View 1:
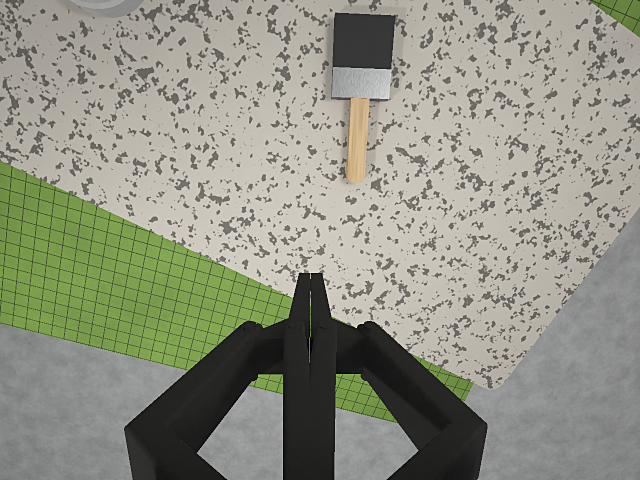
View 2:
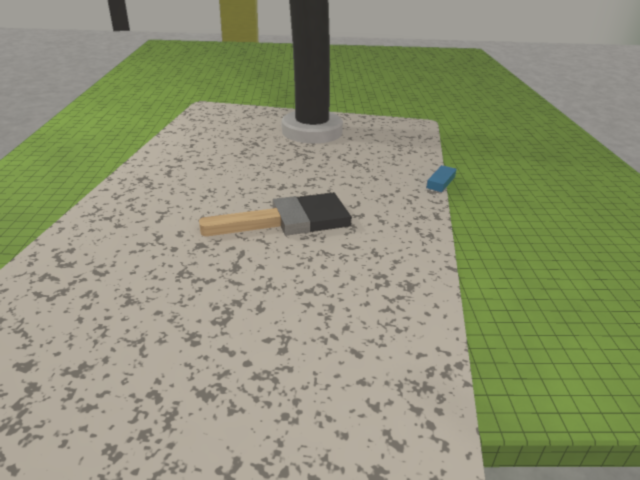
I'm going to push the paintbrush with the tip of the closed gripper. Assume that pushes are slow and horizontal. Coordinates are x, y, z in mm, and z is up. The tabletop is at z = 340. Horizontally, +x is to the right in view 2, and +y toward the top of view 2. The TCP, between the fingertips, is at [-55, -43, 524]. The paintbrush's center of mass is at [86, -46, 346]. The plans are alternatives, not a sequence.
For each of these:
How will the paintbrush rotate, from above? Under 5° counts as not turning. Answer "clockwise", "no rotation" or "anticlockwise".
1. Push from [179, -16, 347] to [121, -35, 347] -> no rotation
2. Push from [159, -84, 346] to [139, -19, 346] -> anticlockwise
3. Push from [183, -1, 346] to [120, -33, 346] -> no rotation
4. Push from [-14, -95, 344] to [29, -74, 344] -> no rotation
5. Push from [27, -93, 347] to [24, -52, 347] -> clockwise
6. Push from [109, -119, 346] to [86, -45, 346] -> no rotation
